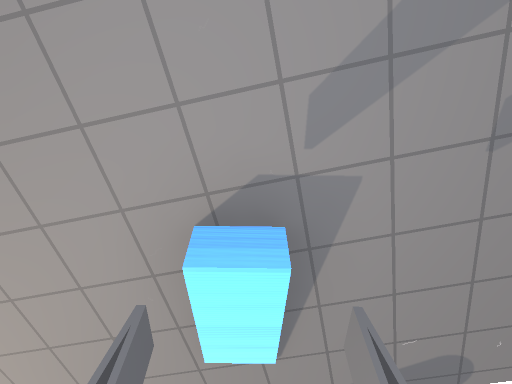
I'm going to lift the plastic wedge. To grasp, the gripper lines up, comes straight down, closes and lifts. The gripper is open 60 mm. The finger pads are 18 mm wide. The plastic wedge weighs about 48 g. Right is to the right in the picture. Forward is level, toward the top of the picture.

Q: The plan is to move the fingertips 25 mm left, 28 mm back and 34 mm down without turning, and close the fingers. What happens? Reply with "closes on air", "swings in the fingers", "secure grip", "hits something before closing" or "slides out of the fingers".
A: hits something before closing

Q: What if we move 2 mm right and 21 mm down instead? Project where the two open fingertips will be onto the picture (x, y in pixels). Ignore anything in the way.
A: (172, 277) and (339, 278)

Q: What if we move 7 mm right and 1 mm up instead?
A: (173, 327) and (372, 329)

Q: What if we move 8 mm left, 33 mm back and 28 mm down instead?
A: (162, 324) and (302, 325)
